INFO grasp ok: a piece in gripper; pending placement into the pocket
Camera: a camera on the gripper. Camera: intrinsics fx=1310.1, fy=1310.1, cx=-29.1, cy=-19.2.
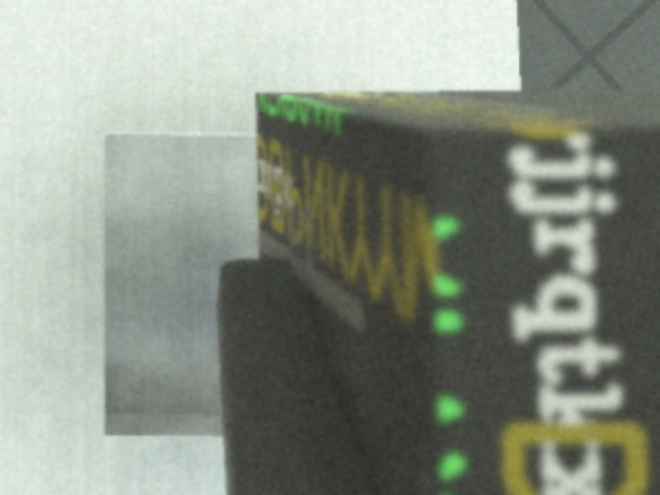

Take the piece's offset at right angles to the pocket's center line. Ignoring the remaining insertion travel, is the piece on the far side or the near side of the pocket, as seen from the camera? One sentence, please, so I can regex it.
It is on the far side.
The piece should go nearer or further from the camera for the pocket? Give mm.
Nearer, 8 mm.
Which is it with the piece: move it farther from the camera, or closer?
Move it closer to the camera, 8 mm.
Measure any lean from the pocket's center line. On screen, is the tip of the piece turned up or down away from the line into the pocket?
up
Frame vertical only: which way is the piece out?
Toward the top
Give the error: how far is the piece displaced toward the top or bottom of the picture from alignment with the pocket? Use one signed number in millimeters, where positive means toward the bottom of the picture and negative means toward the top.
-7 mm
